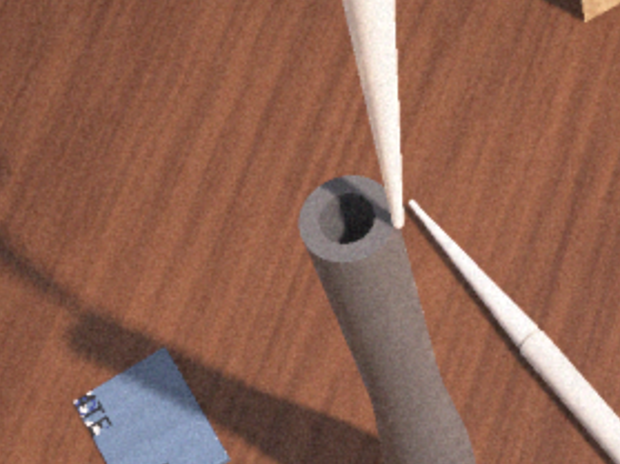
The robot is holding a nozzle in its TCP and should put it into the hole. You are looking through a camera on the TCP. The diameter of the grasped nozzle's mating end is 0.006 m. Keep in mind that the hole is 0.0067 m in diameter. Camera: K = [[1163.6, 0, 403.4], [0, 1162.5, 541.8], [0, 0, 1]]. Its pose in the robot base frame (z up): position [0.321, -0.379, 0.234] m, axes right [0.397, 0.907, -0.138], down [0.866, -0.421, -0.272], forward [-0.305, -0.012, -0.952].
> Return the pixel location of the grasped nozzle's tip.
x=398, y=223
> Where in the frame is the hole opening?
x=346, y=218
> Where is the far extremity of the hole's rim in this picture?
x=339, y=194
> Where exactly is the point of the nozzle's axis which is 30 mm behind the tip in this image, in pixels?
x=370, y=13
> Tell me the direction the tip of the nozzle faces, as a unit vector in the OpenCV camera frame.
[0.08, 0.39, 0.92]
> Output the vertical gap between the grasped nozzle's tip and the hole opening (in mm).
0.2 mm
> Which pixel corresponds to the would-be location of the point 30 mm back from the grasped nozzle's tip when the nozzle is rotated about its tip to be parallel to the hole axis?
x=351, y=48
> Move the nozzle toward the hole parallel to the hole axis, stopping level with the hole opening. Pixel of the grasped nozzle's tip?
x=398, y=225
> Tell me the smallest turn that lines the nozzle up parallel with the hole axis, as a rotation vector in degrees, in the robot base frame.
[6, 5, 0]
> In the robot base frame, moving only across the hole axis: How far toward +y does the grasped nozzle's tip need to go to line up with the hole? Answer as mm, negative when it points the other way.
-5.0
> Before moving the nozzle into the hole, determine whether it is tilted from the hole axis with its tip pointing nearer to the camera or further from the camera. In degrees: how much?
Nearer, 6°
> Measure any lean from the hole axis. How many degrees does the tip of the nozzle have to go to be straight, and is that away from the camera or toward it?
6°, away from the camera
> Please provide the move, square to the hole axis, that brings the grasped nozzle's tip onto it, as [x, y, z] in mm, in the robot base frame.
[-3.7, -5.0, 0.0]
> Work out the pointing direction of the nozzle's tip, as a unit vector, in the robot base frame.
[0.09, -0.10, -0.99]
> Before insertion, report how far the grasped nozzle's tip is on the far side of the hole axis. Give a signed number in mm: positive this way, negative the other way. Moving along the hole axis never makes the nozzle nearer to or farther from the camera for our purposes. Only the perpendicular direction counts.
-2.9
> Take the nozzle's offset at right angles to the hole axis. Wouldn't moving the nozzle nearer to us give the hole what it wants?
No
